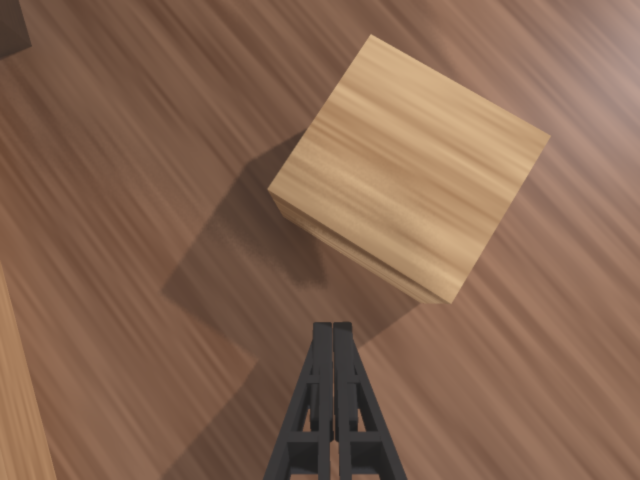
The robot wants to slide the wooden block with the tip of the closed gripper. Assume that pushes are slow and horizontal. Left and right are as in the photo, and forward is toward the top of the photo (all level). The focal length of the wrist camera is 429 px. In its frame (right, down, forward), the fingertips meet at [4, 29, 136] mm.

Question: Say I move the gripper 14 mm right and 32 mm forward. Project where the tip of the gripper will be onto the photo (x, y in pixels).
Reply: [375, 234]

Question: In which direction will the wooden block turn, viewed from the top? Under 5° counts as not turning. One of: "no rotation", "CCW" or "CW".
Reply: no rotation
